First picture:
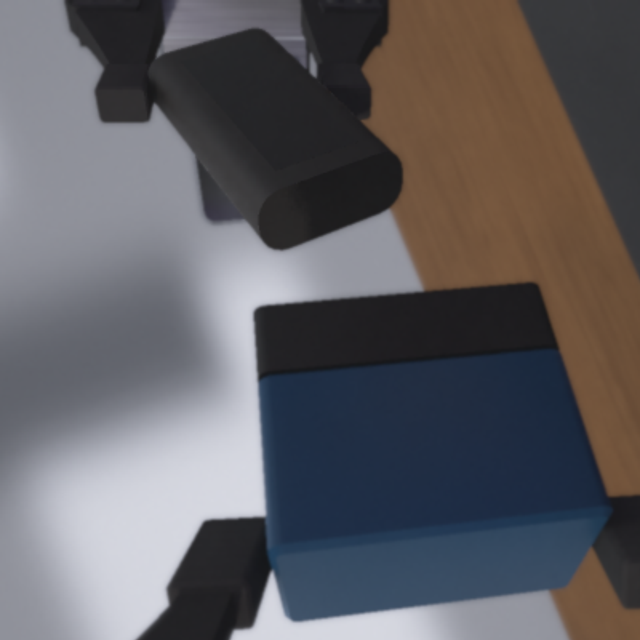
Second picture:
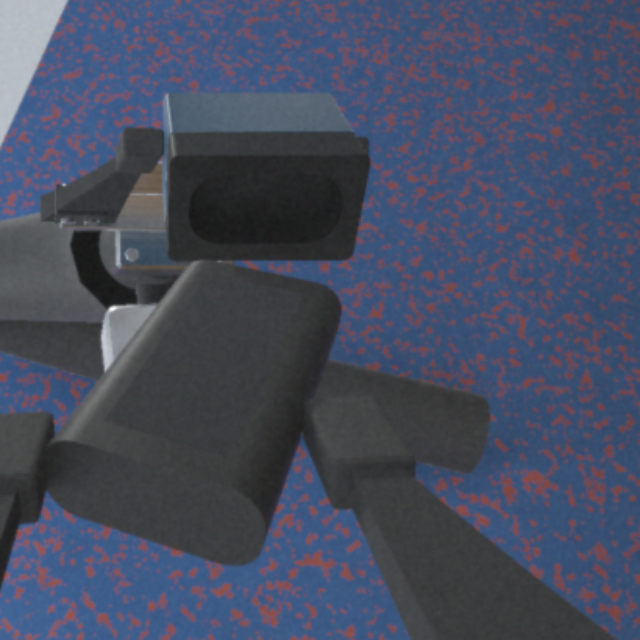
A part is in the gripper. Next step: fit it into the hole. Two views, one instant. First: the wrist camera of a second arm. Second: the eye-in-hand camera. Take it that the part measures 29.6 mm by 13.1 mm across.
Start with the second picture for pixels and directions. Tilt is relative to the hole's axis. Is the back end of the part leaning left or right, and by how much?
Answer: Left, 20.0°

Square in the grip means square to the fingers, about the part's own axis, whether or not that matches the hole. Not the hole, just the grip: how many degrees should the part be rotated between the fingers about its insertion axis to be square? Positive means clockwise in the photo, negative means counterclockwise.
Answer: -5.4°

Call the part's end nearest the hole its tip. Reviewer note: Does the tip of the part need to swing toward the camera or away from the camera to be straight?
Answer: The tip needs to swing 12.4° toward the camera.

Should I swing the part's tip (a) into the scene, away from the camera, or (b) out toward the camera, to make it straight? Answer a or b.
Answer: b

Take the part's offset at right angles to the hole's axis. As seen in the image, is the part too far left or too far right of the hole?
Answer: Too far left

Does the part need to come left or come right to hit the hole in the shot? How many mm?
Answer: Right, 6 mm

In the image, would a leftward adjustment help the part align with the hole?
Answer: No
